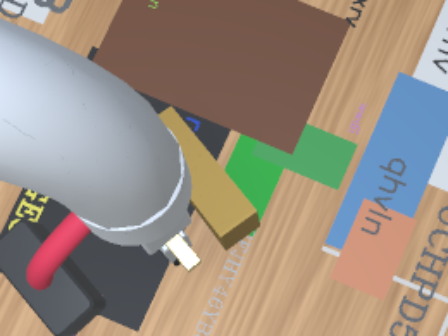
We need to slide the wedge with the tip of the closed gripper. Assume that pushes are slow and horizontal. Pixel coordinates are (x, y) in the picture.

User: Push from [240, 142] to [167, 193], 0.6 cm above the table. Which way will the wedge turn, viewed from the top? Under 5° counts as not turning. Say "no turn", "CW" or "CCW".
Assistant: CCW
